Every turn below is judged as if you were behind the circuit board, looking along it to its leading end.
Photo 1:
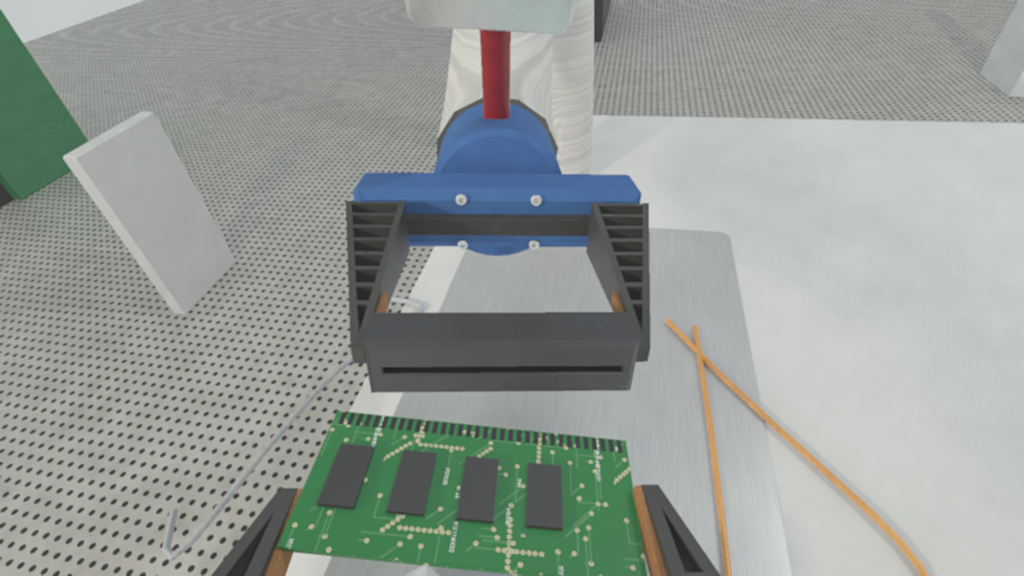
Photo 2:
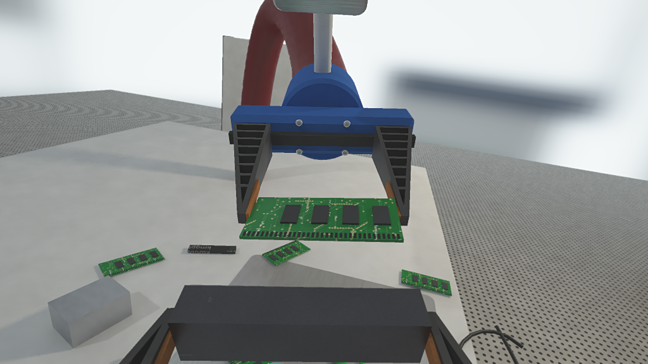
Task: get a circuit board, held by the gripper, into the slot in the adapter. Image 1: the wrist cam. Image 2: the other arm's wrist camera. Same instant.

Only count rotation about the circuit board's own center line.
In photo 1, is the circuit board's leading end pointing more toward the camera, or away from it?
away
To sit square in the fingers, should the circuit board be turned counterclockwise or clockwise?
counterclockwise
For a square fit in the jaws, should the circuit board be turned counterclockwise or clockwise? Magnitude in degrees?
3° counterclockwise
